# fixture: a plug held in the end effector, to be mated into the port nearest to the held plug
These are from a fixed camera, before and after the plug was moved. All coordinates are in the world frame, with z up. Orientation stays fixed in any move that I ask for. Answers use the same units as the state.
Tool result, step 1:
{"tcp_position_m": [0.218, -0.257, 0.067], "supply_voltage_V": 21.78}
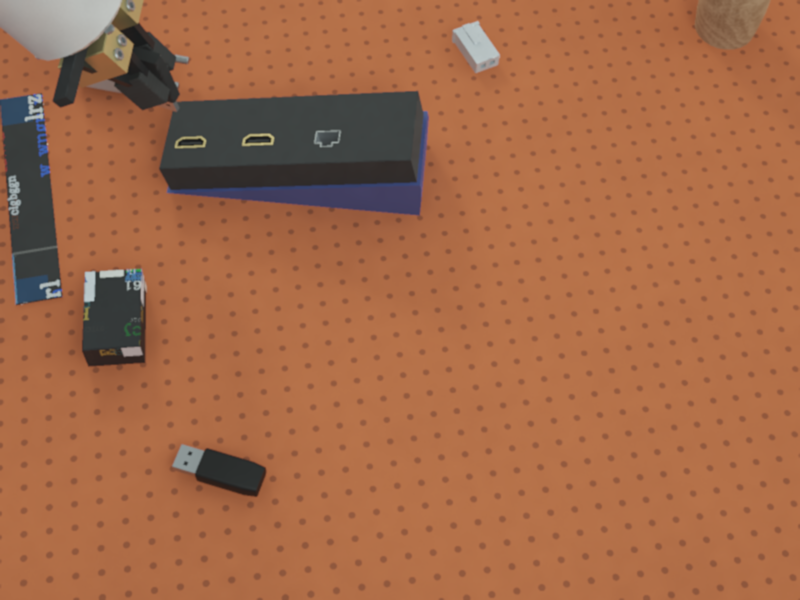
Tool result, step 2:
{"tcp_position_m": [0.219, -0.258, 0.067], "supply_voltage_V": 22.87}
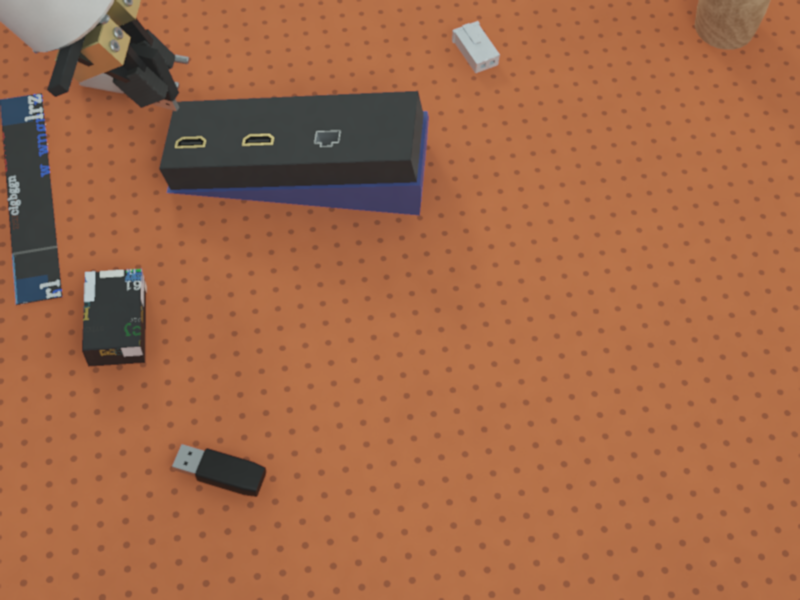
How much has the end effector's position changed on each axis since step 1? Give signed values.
[0.001, -0.001, 0.000]

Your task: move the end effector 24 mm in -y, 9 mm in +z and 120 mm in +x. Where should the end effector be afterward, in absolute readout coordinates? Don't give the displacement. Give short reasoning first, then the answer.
Now at [0.219, -0.258, 0.067]
Move by [0.120, -0.024, 0.009]
x: 0.219 + 0.120 = 0.339
y: -0.258 - 0.024 = -0.282
z: 0.067 + 0.009 = 0.076
Final answer: [0.339, -0.282, 0.076]

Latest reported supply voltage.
22.87 V
